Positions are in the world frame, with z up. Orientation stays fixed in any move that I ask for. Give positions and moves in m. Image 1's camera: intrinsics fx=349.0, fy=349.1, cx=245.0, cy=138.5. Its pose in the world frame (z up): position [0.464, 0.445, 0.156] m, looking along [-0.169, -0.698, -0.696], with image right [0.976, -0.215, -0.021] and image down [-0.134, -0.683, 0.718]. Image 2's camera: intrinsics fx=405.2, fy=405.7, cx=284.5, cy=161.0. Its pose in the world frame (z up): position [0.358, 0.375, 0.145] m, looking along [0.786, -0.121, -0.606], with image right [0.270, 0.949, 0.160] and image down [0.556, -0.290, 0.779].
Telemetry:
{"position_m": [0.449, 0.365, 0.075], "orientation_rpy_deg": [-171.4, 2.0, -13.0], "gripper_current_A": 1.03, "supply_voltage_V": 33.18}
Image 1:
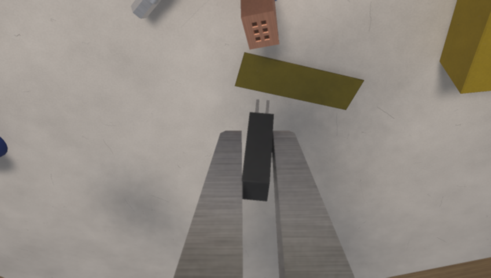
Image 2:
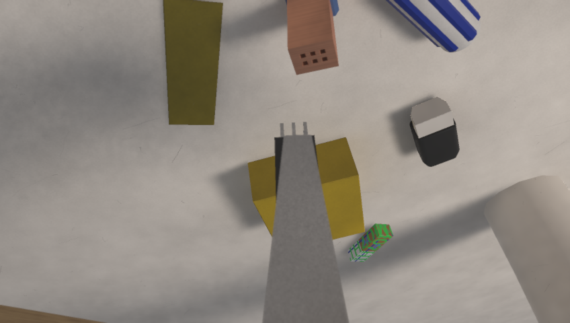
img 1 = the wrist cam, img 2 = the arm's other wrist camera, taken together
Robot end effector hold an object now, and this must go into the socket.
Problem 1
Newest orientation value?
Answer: [-171.4, 2.0, -13.0]
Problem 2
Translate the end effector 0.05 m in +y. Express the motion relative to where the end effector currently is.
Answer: [0.000, 0.050, 0.000]
